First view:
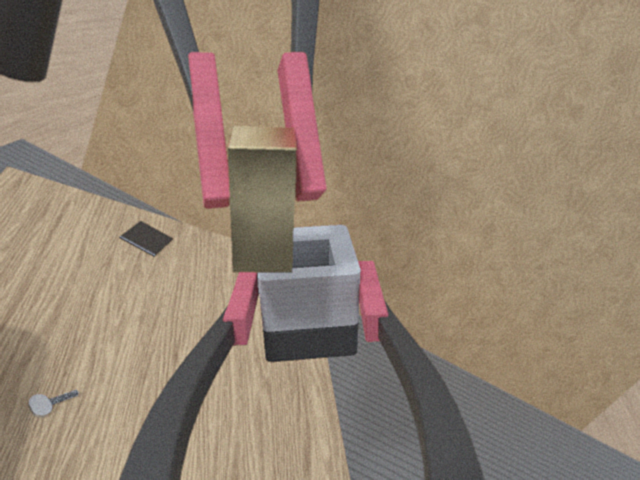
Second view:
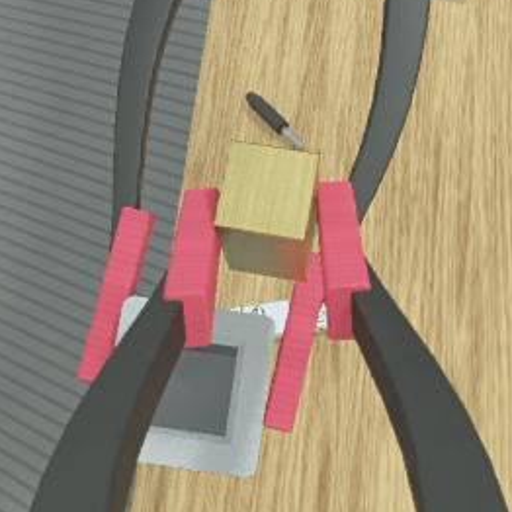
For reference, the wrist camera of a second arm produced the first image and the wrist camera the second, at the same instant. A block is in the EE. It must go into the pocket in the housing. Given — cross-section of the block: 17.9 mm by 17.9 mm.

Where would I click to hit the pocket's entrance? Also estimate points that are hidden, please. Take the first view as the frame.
[305, 250]
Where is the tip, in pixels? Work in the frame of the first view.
[263, 257]
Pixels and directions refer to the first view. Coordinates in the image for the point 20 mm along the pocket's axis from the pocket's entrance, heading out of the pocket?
[304, 204]
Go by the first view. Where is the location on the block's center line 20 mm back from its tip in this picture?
[263, 200]
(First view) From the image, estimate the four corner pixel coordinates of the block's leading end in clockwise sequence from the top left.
[236, 242], [291, 243], [292, 273], [232, 273]
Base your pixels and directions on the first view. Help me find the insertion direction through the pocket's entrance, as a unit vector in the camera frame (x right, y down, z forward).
[0.01, 0.86, 0.51]
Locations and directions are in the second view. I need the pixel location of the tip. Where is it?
[274, 238]
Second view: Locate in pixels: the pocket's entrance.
[188, 384]
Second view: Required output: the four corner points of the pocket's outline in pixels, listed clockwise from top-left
[152, 333], [238, 346], [224, 436], [136, 423]
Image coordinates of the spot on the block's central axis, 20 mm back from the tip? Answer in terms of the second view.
[271, 215]
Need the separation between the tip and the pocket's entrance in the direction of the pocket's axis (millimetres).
19.0
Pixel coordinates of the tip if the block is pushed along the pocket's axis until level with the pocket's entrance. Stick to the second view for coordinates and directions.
[272, 256]
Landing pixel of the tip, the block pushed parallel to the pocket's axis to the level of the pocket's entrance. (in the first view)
[267, 305]
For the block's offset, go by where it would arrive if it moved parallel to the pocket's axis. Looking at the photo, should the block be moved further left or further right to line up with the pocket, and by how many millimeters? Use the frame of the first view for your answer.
Further right, 14.9 mm
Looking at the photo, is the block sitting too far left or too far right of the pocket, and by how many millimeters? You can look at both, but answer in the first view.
Too far left, 14.9 mm
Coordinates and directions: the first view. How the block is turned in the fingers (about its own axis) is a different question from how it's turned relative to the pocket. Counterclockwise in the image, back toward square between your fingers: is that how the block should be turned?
Yes
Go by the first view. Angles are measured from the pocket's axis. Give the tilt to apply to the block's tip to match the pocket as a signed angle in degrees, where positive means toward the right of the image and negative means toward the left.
+4°
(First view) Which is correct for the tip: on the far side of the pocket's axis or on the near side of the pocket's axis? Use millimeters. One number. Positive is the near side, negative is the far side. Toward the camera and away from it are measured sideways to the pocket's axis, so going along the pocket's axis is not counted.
33.9
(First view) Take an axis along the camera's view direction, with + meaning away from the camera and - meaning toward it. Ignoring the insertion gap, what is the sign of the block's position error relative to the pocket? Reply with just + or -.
-
